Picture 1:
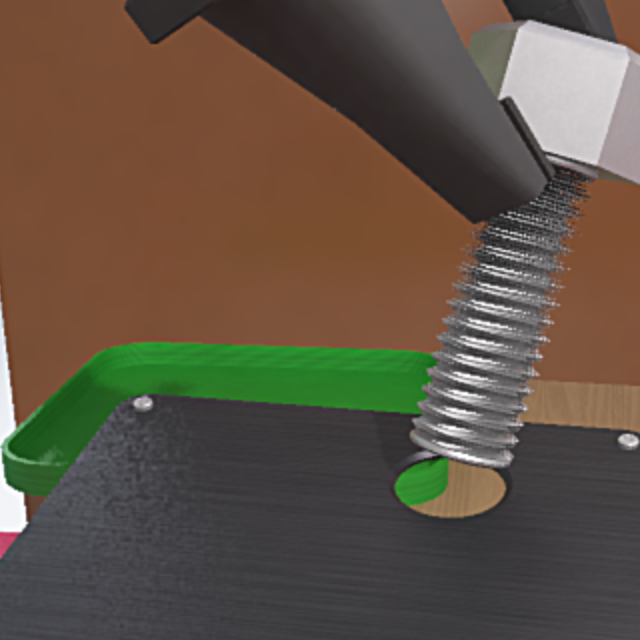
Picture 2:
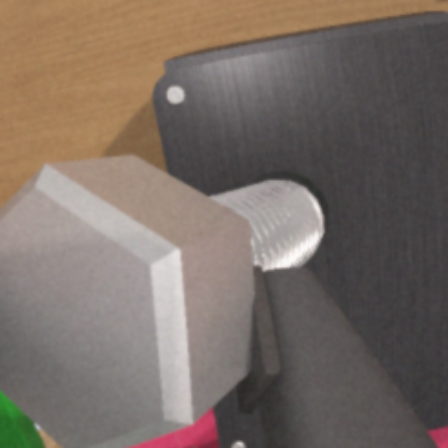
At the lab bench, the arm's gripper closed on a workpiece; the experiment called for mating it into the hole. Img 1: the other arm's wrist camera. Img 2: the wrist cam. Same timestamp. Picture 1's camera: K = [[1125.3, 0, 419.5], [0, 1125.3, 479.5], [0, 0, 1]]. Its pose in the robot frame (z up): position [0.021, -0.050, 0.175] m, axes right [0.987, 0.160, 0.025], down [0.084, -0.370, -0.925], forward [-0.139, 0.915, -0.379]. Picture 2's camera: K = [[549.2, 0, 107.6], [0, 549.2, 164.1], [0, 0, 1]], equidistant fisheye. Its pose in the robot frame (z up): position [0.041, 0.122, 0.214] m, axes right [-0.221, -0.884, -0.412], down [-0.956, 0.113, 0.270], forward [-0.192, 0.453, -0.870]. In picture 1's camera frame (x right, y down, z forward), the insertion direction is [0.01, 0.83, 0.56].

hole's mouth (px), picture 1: (450, 481)
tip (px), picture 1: (458, 451)
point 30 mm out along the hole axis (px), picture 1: (451, 337)
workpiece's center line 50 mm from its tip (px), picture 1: (538, 181)
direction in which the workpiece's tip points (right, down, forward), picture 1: [-0.27, 0.94, 0.23]
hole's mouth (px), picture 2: (279, 220)
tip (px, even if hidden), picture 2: (281, 223)
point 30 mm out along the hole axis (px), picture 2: (290, 276)
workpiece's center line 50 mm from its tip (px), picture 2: (162, 281)
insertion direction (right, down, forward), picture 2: [0.22, -0.24, 0.94]
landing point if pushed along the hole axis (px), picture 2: (279, 213)
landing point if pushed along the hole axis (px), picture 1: (458, 482)
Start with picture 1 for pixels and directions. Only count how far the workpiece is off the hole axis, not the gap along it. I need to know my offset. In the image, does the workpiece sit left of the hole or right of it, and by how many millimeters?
Right of it, 2 mm
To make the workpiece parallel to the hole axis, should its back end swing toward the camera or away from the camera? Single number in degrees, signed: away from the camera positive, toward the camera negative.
-21
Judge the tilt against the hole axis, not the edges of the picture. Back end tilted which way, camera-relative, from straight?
Away from the camera.
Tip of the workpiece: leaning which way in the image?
Left
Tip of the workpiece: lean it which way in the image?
Right
